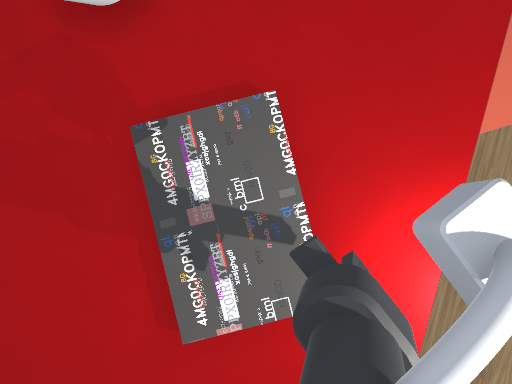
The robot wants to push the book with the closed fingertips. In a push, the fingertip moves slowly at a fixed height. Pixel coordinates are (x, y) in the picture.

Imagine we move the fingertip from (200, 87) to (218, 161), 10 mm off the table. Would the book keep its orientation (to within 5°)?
Yes
